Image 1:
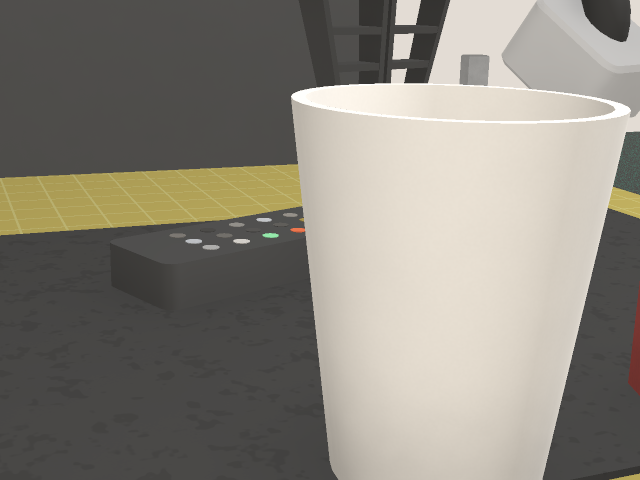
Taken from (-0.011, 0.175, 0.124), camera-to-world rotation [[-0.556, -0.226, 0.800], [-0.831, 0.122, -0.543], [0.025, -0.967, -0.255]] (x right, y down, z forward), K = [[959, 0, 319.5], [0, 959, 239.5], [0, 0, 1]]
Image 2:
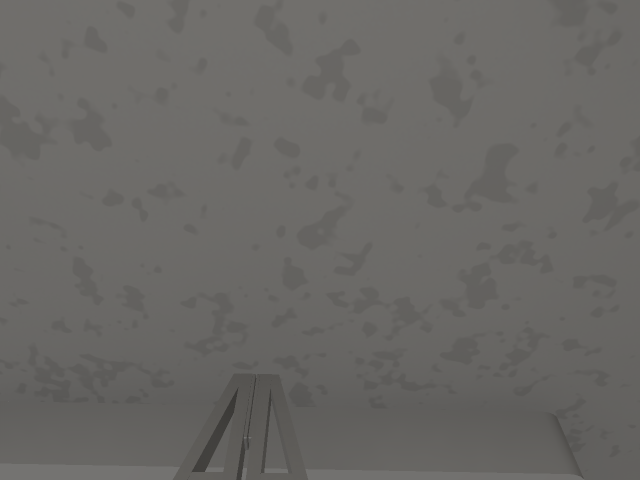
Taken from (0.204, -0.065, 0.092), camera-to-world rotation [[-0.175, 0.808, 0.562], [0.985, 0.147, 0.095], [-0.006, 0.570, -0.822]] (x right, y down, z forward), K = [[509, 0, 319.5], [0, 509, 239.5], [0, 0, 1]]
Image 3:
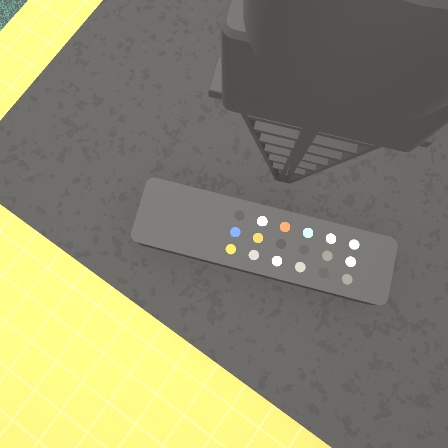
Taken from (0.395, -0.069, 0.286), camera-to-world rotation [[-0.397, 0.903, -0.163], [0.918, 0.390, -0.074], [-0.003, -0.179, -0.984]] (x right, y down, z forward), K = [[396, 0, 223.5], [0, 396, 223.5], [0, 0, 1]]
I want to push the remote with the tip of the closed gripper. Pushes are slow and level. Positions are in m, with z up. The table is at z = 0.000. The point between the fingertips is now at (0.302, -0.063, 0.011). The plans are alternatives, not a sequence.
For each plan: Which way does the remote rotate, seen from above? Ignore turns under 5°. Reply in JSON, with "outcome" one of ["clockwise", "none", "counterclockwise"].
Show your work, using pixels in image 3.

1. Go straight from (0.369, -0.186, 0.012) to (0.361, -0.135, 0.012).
Center of mass: (262, 241)
Path: (88, 196) to (158, 213)
The line of the push goes through the center of mass.
That leaves almost no lever to turn it.
Answer: {"outcome": "none"}

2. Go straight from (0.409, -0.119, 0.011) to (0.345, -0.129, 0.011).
Center of mass: (262, 241)
Path: (150, 285) to (176, 196)
Looking along the push, its line passes 0.067 m left of the center of mass.
Pushing on the left turns it clockwise.
Answer: {"outcome": "clockwise"}
